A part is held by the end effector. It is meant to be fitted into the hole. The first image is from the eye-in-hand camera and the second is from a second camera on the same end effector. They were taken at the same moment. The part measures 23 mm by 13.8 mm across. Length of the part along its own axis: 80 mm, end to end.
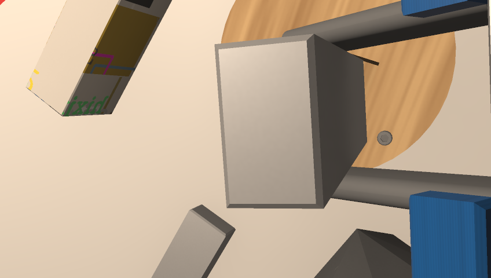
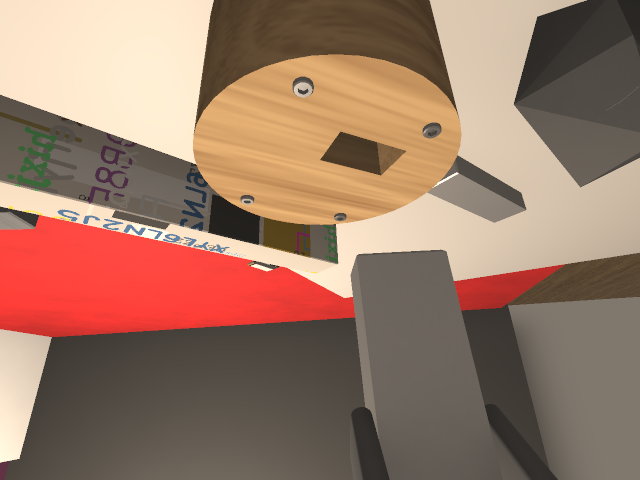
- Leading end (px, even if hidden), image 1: (340, 102)
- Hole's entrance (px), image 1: (348, 88)
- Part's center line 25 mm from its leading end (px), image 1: (328, 106)
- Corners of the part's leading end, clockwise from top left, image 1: (317, 67), (360, 63), (364, 138), (322, 140)
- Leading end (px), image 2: (395, 260)
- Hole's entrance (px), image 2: (362, 155)
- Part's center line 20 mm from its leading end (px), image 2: (408, 336)
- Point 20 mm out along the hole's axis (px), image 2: (368, 210)
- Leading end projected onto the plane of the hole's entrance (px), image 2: (380, 148)
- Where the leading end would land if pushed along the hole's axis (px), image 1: (357, 102)
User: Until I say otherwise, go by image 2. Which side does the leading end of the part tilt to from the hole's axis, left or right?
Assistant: Left
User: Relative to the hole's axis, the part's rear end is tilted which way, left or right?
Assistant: Right
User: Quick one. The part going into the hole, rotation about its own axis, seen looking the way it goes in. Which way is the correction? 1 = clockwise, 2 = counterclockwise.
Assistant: 1
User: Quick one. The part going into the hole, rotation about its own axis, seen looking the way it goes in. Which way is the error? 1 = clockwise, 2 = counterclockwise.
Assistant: 2
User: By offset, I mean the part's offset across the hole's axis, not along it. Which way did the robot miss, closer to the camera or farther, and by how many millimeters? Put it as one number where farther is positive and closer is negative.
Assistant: -2 mm
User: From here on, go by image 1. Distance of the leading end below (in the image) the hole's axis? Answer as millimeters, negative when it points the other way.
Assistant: 5
